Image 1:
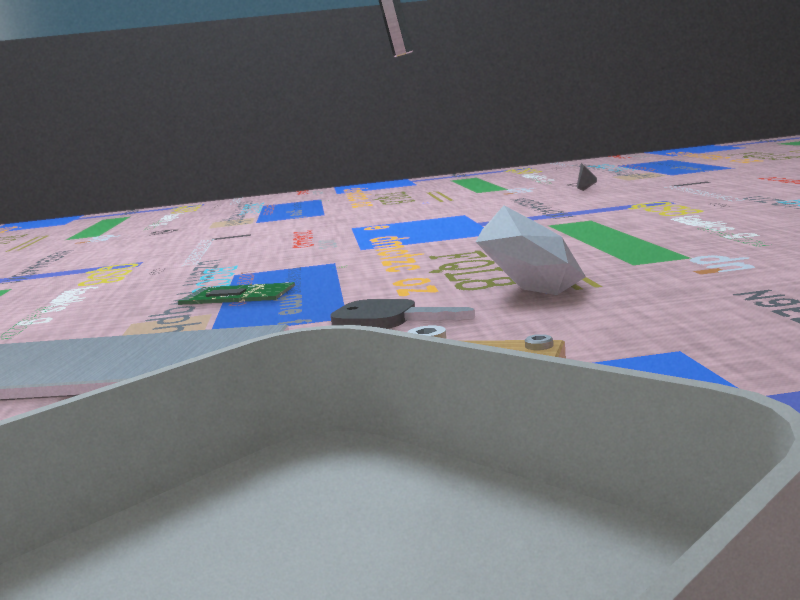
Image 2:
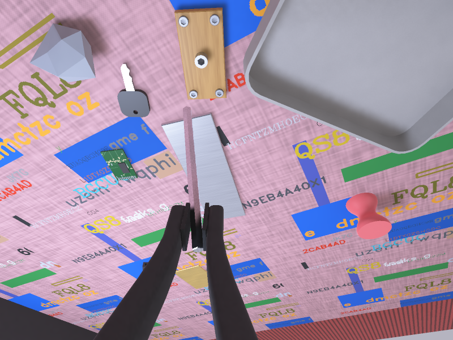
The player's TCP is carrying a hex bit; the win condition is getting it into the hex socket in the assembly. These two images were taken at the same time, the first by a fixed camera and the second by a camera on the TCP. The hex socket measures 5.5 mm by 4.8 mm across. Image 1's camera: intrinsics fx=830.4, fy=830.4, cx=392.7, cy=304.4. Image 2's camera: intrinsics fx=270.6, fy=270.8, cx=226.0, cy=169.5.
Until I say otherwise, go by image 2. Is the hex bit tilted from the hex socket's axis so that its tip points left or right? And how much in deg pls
Left, 9 degrees
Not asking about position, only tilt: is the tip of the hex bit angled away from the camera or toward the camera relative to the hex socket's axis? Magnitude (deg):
Toward, 6 degrees
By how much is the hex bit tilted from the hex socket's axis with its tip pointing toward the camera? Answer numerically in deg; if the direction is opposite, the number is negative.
6
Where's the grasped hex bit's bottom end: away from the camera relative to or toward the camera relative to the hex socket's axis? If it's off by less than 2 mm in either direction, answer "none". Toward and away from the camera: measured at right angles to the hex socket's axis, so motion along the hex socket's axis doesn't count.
none
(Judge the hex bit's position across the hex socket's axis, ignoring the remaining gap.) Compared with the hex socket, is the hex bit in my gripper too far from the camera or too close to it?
It's too far from the camera.
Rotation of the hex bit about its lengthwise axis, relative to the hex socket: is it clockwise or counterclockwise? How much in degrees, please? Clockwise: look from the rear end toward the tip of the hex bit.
Counterclockwise, 3 degrees
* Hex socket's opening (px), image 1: (426, 330)
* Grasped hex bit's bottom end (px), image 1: (403, 54)
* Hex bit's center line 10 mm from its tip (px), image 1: (391, 9)
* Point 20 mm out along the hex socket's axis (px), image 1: (418, 249)
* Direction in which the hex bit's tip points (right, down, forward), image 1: [0.27, 0.91, 0.30]
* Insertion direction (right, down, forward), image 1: [0.10, 0.97, 0.24]
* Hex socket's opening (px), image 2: (201, 61)
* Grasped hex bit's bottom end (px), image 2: (187, 109)
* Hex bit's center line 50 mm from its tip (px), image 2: (192, 181)
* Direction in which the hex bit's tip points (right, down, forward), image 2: [-0.14, -0.77, 0.62]
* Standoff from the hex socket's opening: 64.6 mm
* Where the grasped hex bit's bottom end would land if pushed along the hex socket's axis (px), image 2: (195, 62)
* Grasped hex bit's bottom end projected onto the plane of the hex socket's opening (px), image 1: (429, 326)
